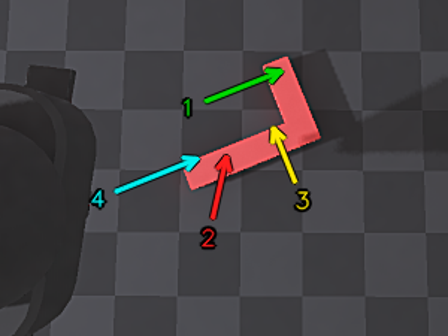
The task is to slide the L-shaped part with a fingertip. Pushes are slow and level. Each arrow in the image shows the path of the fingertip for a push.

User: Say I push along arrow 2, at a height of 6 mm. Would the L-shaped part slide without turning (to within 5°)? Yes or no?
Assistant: No
